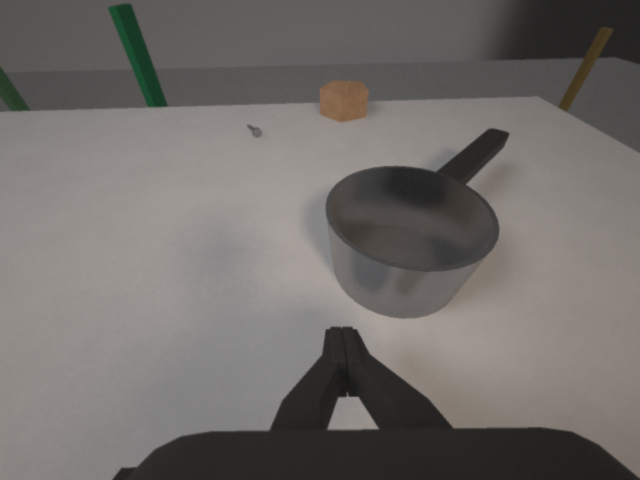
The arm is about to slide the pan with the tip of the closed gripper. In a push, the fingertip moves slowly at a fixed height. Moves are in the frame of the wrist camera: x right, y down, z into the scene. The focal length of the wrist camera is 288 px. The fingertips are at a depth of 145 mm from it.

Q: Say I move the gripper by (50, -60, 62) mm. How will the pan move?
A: It slides along with almost no turn.
